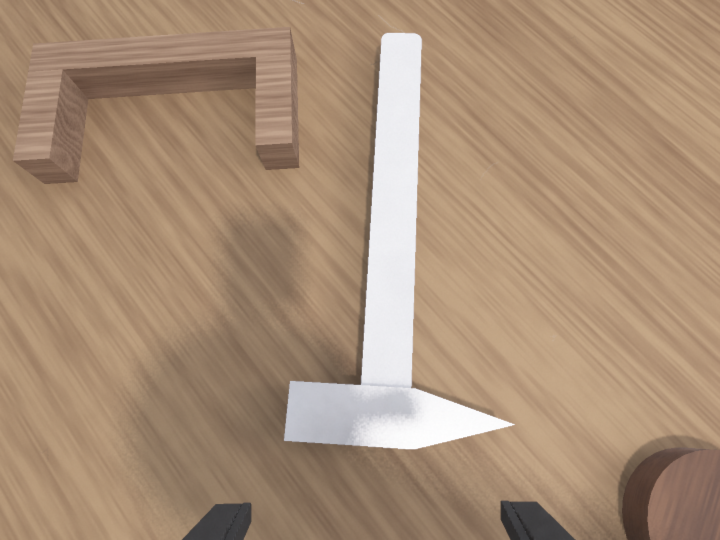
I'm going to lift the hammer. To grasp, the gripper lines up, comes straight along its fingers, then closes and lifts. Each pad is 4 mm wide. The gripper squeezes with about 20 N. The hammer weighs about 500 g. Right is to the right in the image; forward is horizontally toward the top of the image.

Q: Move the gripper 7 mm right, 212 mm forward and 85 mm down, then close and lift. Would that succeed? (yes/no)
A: no

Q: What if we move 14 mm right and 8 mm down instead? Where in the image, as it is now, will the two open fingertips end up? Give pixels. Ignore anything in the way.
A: [317, 506] and [550, 504]

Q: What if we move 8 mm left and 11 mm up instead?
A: [198, 520] and [472, 518]

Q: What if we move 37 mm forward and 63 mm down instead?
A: [299, 369] and [448, 367]
